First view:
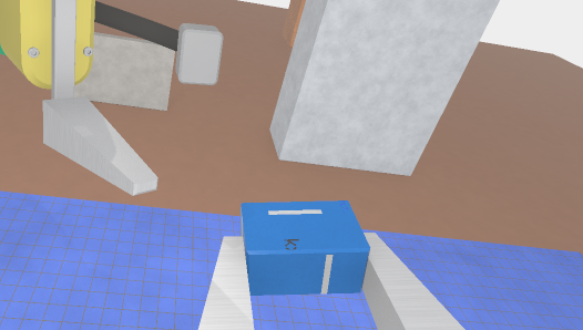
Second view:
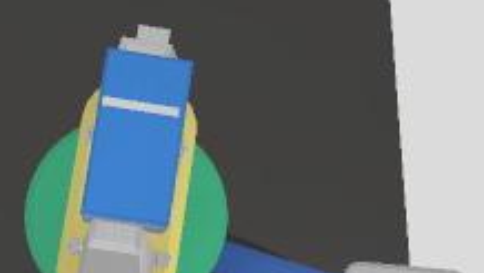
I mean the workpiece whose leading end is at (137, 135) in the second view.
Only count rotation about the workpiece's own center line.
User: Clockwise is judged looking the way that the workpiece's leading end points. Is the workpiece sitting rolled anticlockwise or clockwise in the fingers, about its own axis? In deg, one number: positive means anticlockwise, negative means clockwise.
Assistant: 0
